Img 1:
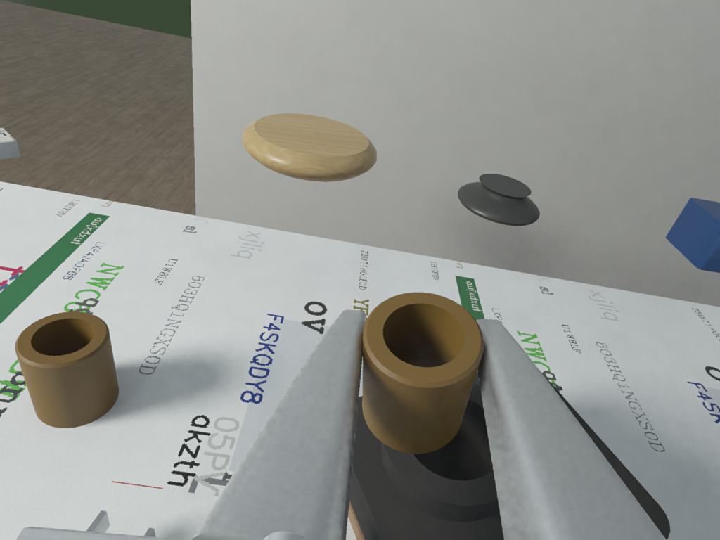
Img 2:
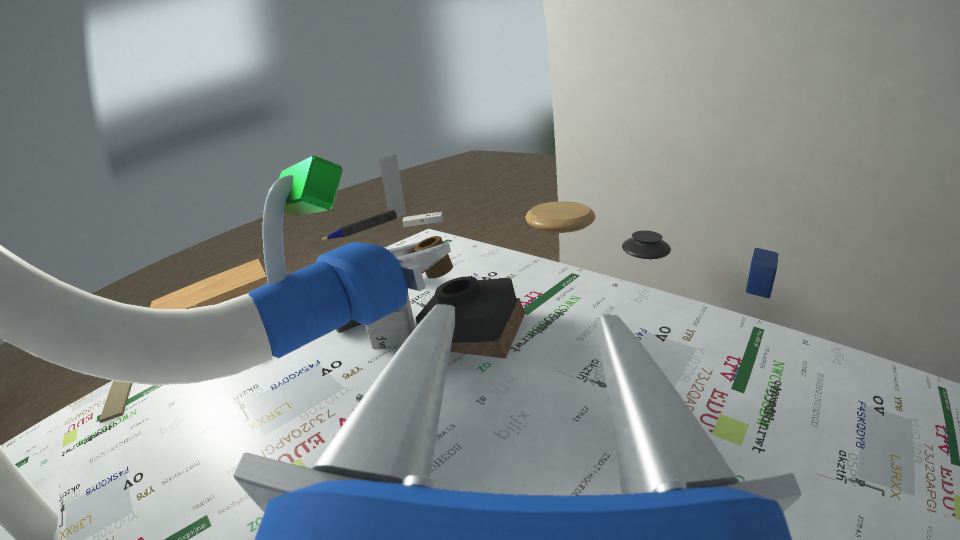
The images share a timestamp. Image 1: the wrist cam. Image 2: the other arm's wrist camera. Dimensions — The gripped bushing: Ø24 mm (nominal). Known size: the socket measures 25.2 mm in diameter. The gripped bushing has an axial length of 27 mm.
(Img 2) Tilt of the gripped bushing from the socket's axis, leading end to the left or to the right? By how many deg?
Right, 5°
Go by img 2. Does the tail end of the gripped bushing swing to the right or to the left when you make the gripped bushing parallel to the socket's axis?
Right
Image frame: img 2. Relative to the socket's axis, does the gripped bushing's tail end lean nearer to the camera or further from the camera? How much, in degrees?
Nearer, 3°
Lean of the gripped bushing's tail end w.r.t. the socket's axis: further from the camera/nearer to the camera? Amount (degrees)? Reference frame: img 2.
Nearer, 3°
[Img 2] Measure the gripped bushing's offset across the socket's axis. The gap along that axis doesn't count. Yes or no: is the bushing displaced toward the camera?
No
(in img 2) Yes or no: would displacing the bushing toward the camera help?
Yes
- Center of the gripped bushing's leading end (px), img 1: (412,405)
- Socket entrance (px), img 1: (454,434)
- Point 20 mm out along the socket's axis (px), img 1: (466,385)
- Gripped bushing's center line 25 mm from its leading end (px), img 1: (422,340)
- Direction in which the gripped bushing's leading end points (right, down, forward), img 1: [0.00, 0.71, 0.70]
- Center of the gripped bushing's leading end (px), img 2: (440,270)
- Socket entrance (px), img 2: (456,286)
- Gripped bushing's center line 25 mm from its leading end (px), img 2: (428,245)
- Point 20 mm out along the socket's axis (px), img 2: (449,265)
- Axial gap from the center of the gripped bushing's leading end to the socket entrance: 0.015 m
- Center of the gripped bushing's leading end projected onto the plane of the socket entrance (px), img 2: (445,286)
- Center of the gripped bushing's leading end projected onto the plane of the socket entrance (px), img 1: (407,439)
